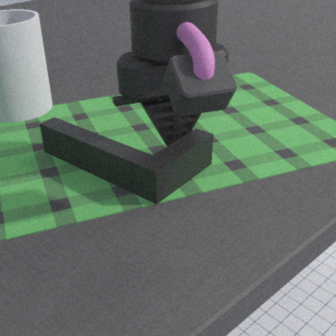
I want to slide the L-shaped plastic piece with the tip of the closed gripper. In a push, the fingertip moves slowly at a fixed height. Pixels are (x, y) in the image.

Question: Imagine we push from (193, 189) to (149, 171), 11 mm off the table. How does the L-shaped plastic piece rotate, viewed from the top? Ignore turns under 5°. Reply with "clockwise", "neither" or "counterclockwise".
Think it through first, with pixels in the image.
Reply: In the image, it goes mostly left.
The center of mass is at (125, 157).
The push's line passes through the center of mass.
Pushing left, through the center of mass, slides it with almost no turn.
Answer: neither
